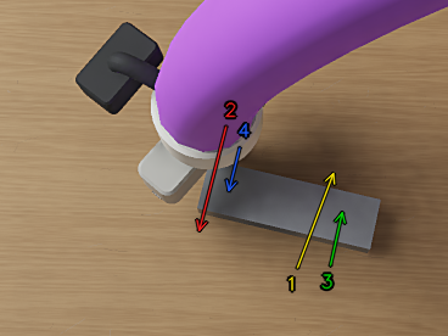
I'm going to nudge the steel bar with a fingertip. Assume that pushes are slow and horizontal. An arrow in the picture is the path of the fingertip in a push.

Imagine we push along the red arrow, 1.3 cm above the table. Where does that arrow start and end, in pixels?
From [226, 126] to [199, 230]

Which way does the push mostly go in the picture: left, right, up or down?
down

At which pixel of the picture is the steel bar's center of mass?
[288, 206]

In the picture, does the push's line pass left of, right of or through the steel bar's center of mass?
Left of it

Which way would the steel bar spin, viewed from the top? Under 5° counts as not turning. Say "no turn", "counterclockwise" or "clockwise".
counterclockwise
